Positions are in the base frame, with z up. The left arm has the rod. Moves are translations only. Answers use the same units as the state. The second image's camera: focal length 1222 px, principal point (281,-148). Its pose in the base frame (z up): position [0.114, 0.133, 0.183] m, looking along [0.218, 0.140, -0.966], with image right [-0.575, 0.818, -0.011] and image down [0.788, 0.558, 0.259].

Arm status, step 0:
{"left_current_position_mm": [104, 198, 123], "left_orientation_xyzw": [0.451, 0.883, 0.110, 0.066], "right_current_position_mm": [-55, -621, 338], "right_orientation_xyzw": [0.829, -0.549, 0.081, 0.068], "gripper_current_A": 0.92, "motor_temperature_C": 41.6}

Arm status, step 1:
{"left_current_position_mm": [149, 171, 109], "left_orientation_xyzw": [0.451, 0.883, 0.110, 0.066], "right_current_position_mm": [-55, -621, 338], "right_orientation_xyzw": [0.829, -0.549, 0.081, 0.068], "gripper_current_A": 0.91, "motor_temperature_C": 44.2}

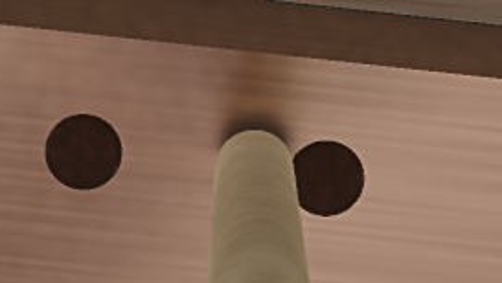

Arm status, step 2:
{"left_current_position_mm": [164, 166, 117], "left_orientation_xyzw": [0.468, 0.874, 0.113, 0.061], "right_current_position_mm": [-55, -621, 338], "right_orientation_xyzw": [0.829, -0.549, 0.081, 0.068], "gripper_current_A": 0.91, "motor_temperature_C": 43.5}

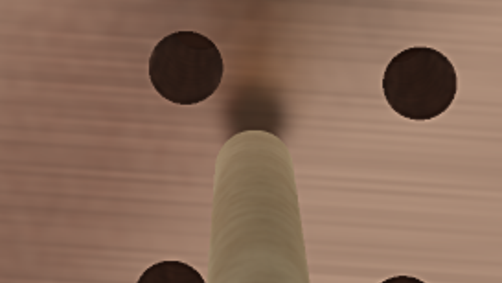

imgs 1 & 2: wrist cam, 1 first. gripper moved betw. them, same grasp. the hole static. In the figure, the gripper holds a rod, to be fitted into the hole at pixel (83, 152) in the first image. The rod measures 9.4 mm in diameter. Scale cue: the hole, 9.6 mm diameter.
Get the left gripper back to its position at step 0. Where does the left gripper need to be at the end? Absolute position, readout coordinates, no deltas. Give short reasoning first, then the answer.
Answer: Now at [164, 166, 117]
Move by [-60, 32, 6]
x: 164 - 60 = 104
y: 166 + 32 = 198
z: 117 + 6 = 123
Final answer: [104, 198, 123]
